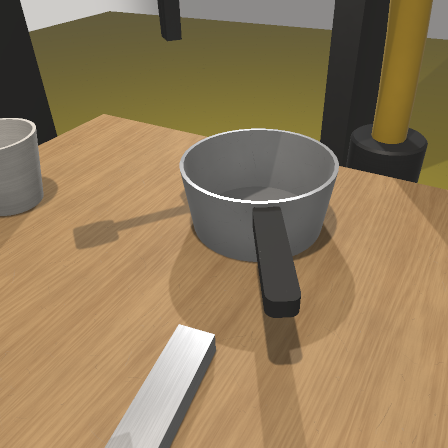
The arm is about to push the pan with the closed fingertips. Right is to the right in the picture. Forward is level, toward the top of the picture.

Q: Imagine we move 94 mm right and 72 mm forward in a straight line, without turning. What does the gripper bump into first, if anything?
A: Nothing
